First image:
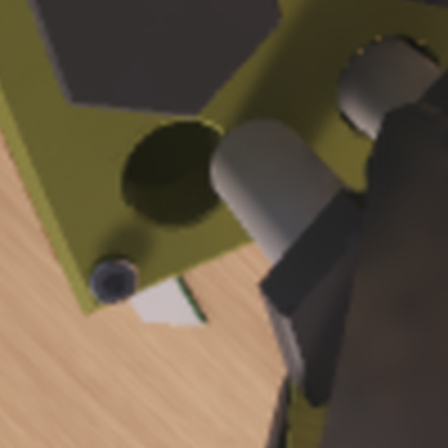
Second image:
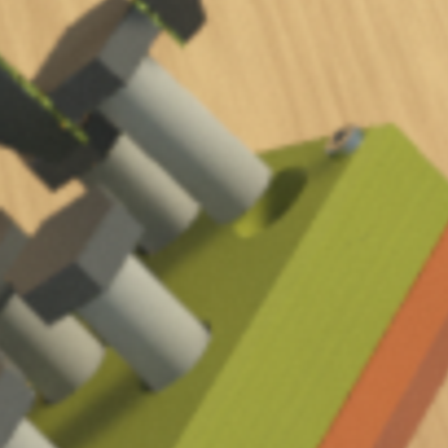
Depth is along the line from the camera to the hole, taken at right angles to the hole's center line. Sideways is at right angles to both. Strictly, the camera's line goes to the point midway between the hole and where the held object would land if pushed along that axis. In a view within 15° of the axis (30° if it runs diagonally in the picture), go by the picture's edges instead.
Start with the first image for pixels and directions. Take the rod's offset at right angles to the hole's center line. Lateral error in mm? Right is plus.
8.5 mm
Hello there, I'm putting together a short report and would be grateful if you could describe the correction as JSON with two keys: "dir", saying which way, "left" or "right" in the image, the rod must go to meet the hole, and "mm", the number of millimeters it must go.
{"dir": "left", "mm": 8.5}
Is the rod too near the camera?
No
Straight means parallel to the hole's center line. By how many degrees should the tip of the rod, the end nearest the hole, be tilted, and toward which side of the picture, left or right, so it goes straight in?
2° to the right
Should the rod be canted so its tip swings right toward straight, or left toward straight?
Right
